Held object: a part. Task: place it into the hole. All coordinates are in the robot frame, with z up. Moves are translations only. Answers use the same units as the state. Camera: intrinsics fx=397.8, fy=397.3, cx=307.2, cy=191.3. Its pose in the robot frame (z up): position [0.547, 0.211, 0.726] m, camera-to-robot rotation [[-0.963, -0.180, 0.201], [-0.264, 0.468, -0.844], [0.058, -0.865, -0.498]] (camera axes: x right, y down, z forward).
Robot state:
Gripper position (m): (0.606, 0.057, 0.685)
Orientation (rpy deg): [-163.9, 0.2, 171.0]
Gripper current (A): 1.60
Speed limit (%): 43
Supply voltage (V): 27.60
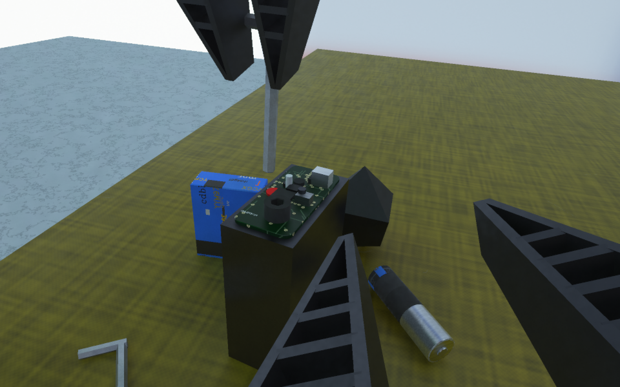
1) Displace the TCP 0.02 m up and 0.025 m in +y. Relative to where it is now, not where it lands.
(0.000, 0.025, 0.020)
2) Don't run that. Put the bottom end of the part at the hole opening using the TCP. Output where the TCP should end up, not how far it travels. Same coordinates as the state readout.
(0.600, 0.062, 0.673)
